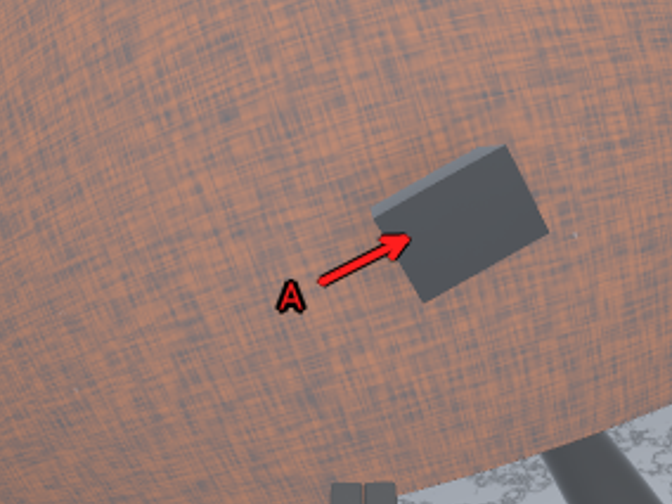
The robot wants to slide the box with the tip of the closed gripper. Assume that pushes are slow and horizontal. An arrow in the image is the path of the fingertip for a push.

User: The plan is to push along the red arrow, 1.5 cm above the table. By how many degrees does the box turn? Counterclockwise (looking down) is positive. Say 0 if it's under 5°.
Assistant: 0
